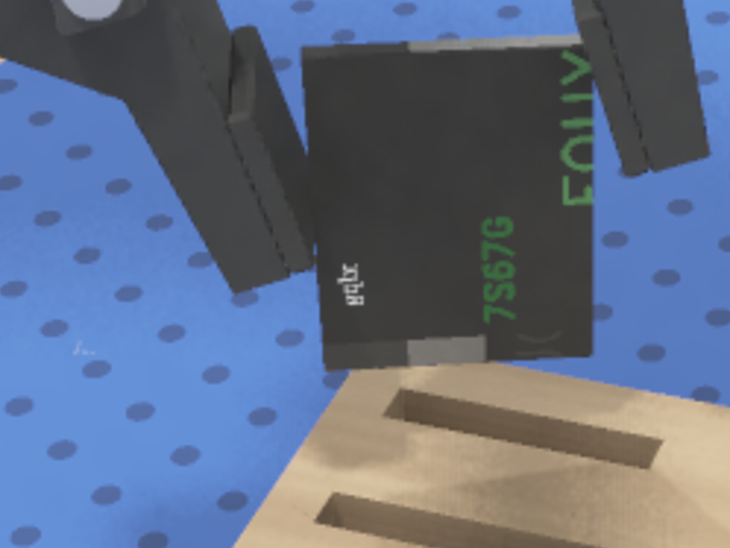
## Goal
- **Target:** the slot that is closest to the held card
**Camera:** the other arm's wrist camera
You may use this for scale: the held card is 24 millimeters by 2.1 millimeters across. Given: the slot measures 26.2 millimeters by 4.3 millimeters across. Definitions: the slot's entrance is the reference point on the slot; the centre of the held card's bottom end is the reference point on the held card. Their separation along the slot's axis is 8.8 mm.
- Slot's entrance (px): (521, 428)
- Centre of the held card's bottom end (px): (458, 358)
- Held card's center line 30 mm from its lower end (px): (448, 66)
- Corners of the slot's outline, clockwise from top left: (400, 387), (664, 439), (648, 470), (381, 416)
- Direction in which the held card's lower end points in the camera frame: [-0.03, 0.78, 0.62]
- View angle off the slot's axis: 49.6°
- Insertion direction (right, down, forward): [0.03, 0.74, 0.67]
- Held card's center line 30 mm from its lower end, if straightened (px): (423, 76)
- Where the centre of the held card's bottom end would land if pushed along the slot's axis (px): (468, 432)
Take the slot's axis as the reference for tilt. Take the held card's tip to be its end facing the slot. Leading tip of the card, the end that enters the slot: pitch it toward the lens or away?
Away
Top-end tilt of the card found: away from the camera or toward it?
The top end is tilted 2.7° away from the camera.
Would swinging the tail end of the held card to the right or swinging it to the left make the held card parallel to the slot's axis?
Left
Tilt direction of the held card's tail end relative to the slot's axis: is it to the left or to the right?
Right
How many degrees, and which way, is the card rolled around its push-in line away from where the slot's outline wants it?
26.5° counterclockwise.
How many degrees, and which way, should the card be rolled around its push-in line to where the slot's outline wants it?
26.5° clockwise.
